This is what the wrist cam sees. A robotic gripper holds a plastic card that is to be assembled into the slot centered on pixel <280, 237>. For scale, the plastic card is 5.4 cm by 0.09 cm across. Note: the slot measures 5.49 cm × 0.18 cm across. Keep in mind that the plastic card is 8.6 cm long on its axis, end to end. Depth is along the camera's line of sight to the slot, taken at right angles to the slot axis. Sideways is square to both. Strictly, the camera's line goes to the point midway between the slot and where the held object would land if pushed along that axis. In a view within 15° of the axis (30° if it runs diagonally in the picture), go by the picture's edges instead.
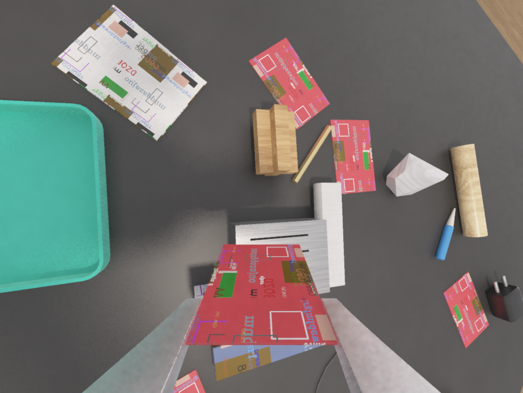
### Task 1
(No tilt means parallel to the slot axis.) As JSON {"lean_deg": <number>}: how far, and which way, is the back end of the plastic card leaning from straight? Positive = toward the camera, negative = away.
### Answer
{"lean_deg": 11}

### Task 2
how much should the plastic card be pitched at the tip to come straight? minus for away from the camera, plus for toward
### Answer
+11°

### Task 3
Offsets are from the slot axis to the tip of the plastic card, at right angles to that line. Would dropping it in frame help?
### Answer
No

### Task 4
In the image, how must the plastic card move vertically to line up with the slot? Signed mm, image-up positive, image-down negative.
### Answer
+10.8 mm

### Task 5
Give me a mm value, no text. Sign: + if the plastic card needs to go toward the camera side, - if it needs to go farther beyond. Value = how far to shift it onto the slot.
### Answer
-25.8

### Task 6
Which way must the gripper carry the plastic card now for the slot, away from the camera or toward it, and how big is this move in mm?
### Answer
Away from the camera, 25.8 mm.

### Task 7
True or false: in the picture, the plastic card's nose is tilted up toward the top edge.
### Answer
True

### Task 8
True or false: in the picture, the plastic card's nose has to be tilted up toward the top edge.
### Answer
False

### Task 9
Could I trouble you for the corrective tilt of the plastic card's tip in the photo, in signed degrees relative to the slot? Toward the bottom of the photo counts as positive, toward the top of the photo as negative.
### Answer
+20°
